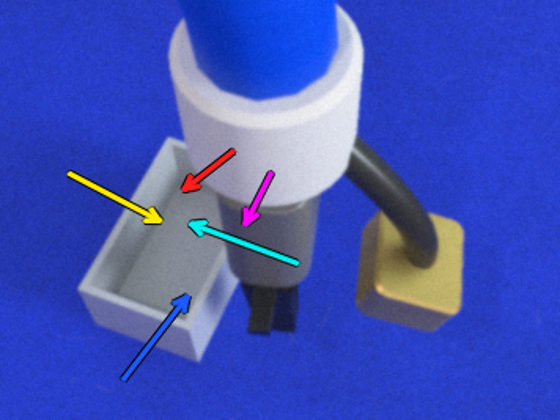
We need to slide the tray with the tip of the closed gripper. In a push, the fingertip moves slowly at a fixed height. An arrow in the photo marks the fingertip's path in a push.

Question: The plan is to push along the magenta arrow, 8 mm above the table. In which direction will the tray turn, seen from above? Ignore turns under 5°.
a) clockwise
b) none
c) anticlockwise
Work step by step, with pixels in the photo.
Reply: The push goes from [271, 173] to [245, 223].
In the photo, it goes mostly down.
The center of mass is at [184, 251]. Projected to the push's height, it's at [185, 258].
The push's line passes right of the center of mass.
Pushing down, right of the center of mass, turns it clockwise.
Answer: a
